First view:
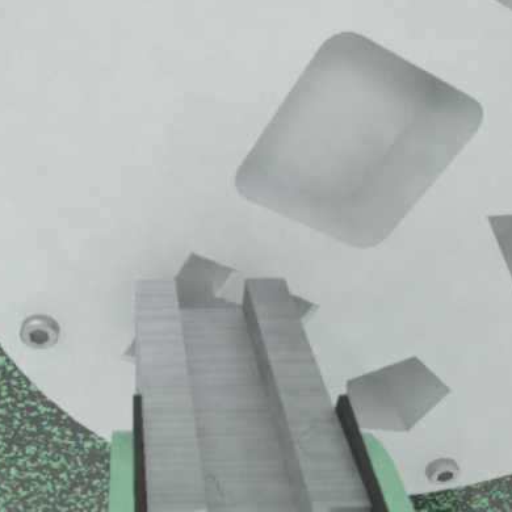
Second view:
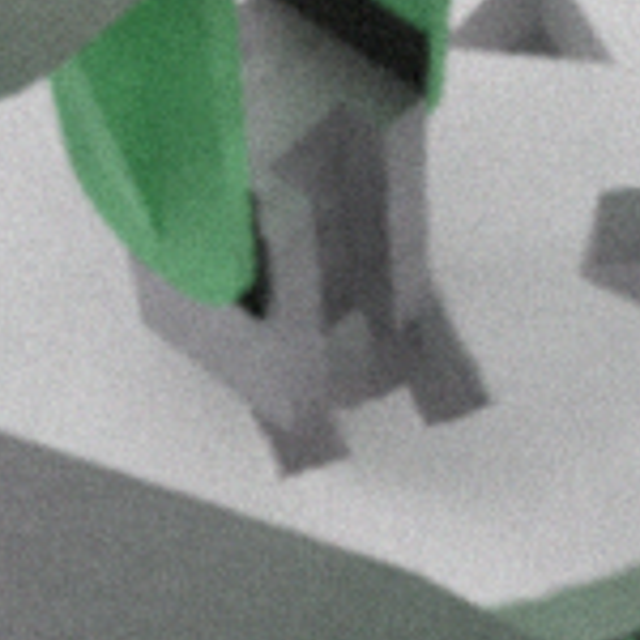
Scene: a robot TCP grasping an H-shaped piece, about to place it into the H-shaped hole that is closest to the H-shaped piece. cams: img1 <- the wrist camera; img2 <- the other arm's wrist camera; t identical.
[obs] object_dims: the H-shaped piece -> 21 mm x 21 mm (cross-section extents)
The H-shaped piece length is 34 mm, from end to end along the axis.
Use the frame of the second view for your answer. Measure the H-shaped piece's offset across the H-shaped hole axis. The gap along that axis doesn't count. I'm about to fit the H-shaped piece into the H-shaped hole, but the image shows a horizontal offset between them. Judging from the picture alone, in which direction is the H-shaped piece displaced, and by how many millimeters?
Left, 6 mm.

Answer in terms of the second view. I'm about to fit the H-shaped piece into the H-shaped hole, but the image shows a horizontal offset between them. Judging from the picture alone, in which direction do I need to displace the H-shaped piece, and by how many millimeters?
Right, 6 mm.

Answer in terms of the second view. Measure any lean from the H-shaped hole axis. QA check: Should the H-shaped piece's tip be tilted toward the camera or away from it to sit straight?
The tip should be tilted 2° toward the camera.

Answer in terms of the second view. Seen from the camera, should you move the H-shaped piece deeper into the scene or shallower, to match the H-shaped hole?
Shallower

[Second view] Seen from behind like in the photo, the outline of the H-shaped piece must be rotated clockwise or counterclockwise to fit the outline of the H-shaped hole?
clockwise
